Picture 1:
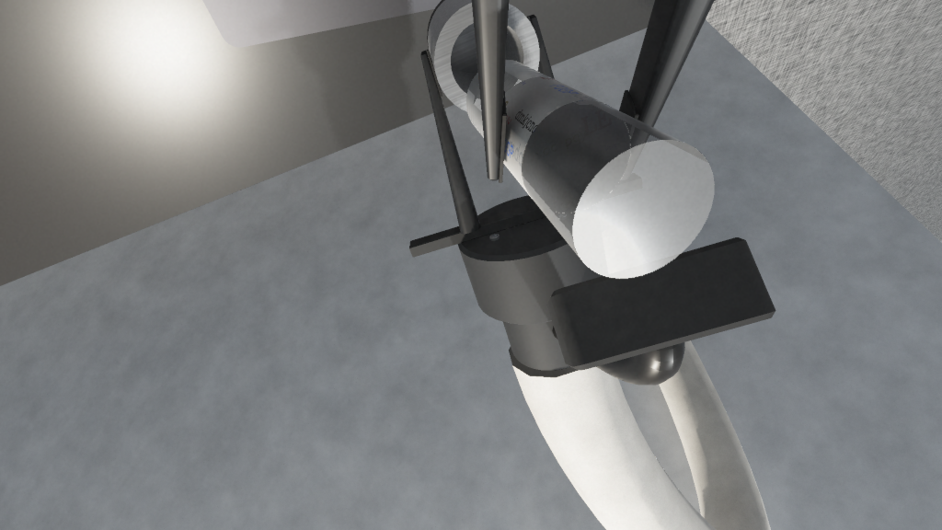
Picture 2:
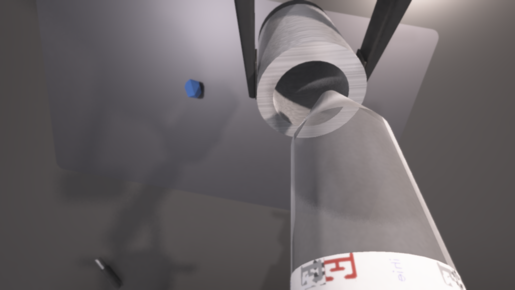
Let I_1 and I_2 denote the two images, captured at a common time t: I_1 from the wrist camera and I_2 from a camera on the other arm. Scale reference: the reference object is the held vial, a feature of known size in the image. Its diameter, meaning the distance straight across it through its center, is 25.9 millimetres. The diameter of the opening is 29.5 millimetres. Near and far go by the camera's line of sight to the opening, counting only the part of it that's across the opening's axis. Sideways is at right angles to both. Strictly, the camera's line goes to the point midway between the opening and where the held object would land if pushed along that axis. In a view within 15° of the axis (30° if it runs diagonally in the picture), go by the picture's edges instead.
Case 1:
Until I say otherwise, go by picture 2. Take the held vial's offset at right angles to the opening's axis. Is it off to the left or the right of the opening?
right

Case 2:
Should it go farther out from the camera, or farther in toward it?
Farther out from the camera, 4.3 mm.

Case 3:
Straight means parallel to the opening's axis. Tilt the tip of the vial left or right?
Left

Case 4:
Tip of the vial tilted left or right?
Right

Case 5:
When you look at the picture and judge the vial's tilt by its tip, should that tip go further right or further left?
The tip should go further left.
